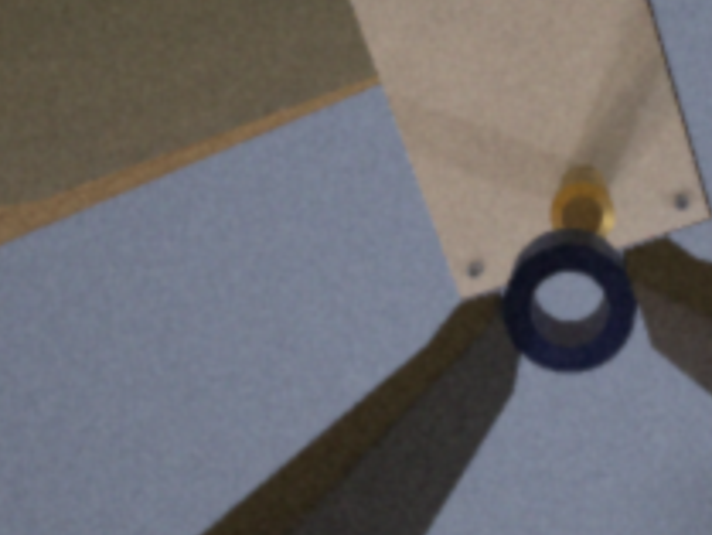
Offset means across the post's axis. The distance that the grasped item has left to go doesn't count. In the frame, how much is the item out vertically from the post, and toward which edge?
11 mm, toward the bottom edge
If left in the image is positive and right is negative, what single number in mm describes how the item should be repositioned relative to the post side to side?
-2 mm
